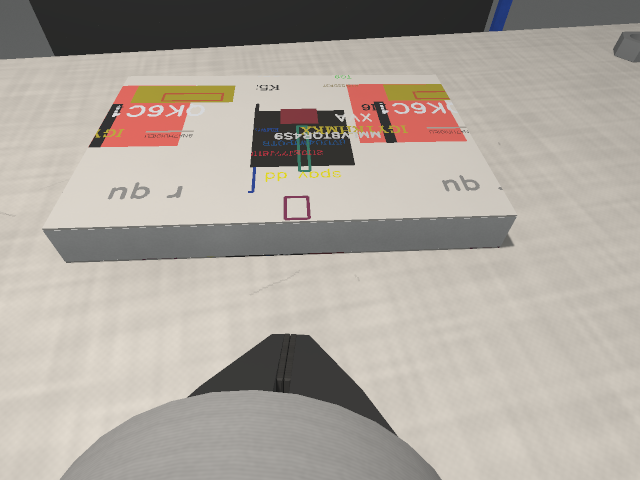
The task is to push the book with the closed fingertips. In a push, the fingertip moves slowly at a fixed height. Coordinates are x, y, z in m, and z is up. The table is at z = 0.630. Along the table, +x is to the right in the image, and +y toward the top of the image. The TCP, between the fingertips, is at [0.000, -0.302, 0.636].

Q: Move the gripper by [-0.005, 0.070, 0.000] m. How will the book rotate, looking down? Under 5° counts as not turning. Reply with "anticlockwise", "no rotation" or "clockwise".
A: no rotation
